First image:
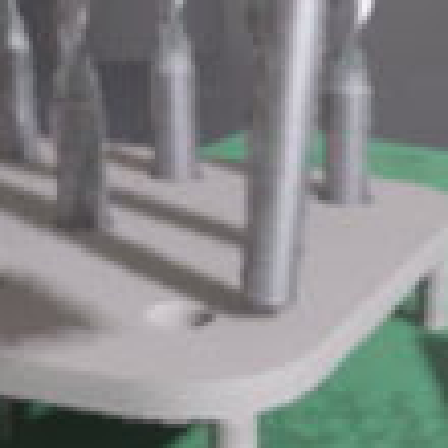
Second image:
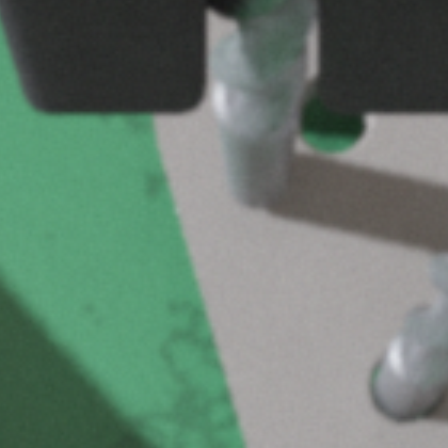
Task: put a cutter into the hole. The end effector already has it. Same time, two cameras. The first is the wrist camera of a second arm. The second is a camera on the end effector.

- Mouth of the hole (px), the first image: (179,315)
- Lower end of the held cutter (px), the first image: (267,303)
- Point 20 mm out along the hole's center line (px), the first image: (172,136)
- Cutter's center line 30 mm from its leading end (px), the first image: (294,25)
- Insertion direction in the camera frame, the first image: [-0.05, 0.89, 0.46]
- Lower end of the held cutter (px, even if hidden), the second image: (257,174)
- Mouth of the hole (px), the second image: (333,113)
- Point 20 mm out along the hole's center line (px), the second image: (346,23)
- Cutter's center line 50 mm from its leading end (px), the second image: (259,50)
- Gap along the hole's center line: 0.2 cm
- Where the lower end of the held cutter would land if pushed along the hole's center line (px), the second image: (257,179)
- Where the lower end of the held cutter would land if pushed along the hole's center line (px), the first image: (267,317)
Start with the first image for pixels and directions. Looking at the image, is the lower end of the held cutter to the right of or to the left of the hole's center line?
Right
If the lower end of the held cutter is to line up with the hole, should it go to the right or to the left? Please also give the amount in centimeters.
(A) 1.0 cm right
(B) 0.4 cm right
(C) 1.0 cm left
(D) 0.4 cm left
C
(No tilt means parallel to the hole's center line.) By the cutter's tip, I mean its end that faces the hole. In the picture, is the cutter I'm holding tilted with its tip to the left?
Yes
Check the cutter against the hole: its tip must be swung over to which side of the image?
Right
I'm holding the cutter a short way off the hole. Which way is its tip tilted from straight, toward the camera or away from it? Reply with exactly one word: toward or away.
toward
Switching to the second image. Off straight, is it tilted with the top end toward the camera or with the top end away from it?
Top toward
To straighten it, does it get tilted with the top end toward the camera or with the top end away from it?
Top away
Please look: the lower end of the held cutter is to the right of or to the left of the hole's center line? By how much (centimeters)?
Left, 0.7 cm
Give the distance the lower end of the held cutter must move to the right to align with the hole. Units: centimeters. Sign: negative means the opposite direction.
0.7
